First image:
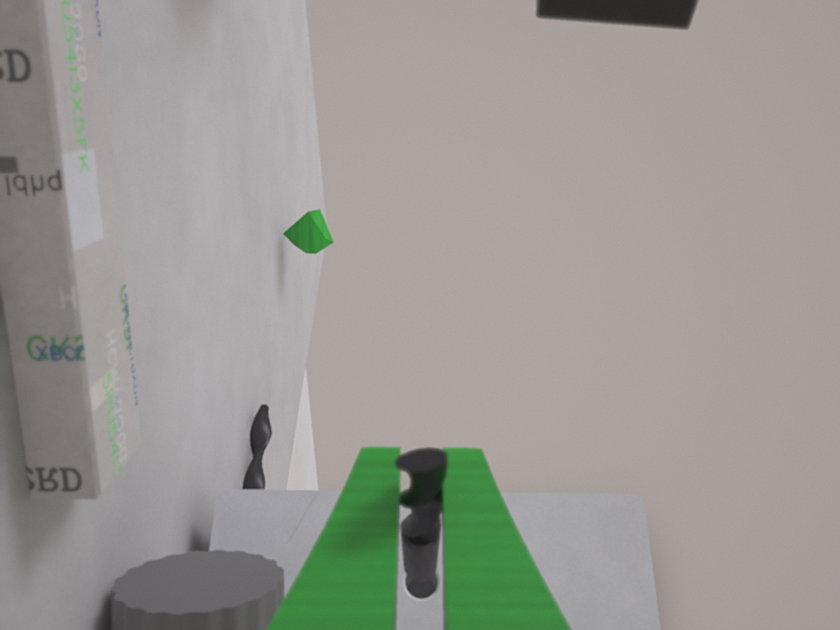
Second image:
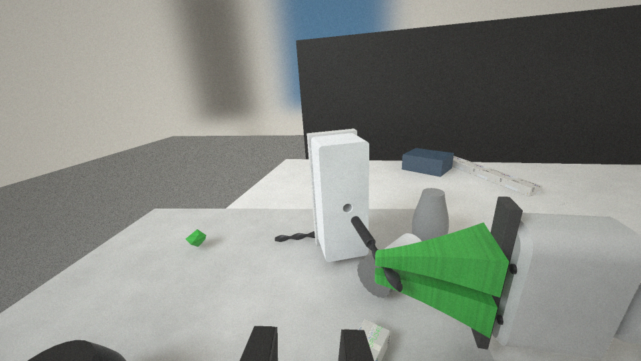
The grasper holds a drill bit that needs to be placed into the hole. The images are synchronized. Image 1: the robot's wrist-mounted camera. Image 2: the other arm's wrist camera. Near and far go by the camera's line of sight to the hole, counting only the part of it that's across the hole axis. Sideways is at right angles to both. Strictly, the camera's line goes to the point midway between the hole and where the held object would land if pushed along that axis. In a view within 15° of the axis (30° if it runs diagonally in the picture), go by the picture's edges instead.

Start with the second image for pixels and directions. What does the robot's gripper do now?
It's lined up and straight, so push it straight in.
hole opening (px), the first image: (421, 581)
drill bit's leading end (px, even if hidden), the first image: (420, 565)
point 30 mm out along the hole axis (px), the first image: (422, 556)
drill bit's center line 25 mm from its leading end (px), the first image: (420, 541)
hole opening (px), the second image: (347, 208)
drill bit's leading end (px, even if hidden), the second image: (355, 219)
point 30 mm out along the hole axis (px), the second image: (358, 225)
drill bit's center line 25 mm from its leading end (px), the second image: (365, 236)
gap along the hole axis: 20.5 mm
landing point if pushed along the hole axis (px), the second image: (347, 208)
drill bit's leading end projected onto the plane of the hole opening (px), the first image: (420, 581)
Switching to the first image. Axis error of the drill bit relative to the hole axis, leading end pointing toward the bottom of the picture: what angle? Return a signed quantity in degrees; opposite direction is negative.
-0.3
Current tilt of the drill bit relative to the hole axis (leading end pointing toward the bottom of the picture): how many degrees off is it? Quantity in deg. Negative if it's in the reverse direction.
-0.3
